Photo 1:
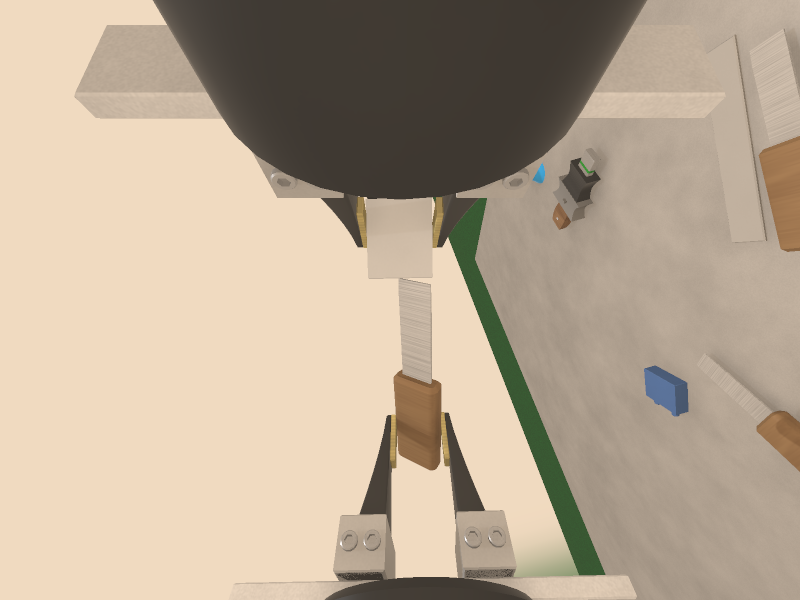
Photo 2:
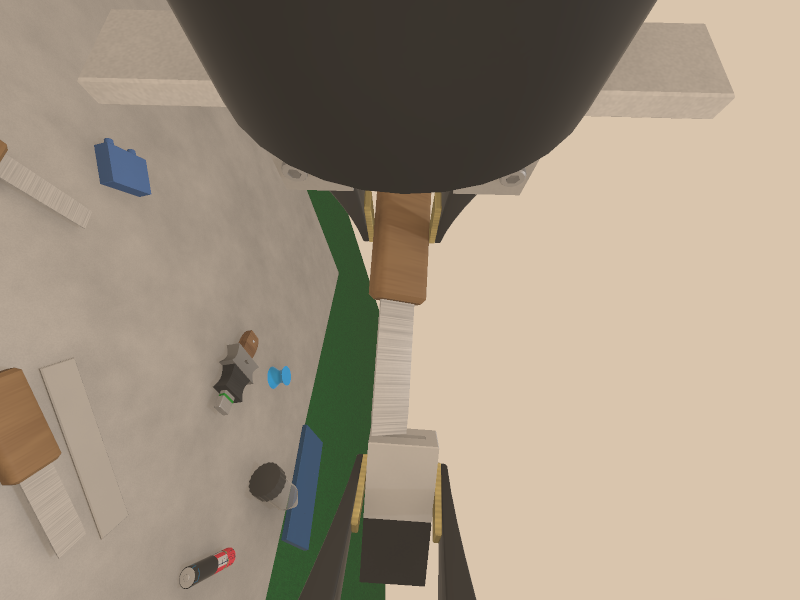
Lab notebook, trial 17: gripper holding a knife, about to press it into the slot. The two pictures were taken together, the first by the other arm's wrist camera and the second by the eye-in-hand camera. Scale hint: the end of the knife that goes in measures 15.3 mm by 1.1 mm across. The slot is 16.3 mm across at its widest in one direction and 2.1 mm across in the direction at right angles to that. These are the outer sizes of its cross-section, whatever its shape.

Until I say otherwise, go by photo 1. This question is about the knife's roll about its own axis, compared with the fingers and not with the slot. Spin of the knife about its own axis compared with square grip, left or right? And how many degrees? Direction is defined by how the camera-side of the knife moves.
31° left

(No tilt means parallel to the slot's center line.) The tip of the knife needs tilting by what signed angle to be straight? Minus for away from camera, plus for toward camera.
-20°

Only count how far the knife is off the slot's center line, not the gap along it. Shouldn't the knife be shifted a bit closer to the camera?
No

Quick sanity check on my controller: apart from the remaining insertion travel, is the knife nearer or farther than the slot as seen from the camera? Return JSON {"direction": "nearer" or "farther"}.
{"direction": "nearer"}

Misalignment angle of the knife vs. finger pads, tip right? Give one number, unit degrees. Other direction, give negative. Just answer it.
2

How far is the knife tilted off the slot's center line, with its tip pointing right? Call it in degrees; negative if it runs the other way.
-1

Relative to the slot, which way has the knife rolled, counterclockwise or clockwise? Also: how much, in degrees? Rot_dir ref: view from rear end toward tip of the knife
30° counterclockwise

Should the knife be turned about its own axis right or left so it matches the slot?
right

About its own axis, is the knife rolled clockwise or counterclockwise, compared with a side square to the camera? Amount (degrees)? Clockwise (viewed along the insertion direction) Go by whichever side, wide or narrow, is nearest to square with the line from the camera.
30° counterclockwise

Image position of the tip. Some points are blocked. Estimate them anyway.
(414, 281)

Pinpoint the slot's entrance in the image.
(400, 277)

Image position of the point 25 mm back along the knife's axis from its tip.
(415, 333)

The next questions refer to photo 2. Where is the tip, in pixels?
(389, 434)

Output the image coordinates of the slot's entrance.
(403, 436)

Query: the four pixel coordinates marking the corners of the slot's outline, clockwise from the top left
(382, 432), (425, 436), (425, 439), (382, 436)

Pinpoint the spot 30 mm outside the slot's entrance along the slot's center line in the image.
(410, 360)

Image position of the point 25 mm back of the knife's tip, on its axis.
(393, 366)

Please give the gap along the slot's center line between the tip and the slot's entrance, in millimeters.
1.4

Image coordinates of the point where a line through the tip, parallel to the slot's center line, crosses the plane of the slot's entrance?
(388, 438)

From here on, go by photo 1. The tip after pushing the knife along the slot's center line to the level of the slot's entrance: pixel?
(414, 277)

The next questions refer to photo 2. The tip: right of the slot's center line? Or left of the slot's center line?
left

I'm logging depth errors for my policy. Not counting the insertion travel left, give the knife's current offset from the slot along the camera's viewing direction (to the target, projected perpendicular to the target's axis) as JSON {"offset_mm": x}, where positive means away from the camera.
{"offset_mm": -2.3}

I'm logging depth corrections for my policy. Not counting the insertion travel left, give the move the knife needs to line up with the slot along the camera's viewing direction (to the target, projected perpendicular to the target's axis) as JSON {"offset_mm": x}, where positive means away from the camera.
{"offset_mm": 2.3}
